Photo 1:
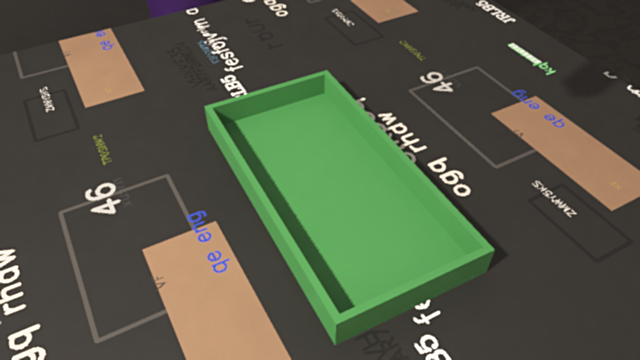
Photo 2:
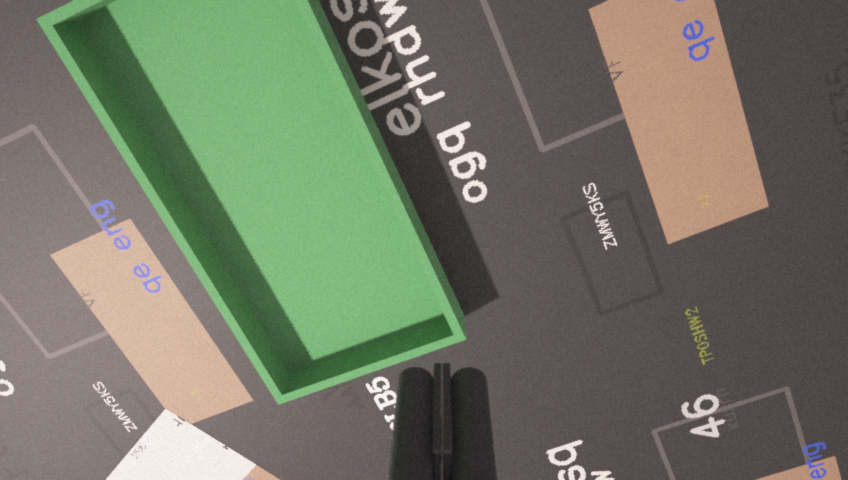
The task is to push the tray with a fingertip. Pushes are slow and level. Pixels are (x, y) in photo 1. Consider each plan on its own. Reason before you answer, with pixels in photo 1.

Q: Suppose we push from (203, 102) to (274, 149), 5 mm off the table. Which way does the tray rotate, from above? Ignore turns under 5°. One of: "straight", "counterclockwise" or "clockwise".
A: Center of mass: (330, 185)
The line of the push goes through the center of mass.
That leaves almost no lever to turn it.
Answer: straight

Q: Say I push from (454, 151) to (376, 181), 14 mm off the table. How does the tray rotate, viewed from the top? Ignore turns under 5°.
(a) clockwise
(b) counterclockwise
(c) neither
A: Center of mass: (330, 185)
Looking along the push, its line passes 17 mm left of the center of mass.
Pushing on the left turns it clockwise.
Answer: a
